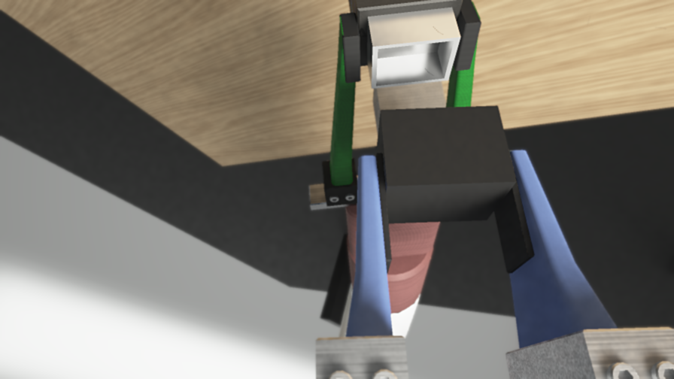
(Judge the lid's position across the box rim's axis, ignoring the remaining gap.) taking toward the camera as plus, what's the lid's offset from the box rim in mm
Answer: +2 mm
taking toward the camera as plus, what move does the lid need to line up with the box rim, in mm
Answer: -2 mm
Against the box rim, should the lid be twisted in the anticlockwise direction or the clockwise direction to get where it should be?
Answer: anticlockwise
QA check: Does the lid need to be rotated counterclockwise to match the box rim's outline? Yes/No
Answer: Yes
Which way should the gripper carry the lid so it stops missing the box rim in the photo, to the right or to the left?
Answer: It should carry it to the left.
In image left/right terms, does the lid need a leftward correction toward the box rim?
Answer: Yes
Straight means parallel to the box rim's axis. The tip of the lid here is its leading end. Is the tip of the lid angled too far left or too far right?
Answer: Too far right
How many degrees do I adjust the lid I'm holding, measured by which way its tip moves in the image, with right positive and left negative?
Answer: -3.3°
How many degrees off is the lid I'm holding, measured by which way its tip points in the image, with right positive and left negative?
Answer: 3.3°
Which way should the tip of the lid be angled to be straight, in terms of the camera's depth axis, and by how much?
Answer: Toward the camera, 2.7°
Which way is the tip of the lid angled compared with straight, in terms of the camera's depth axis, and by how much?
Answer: Away from the camera, 2.7°
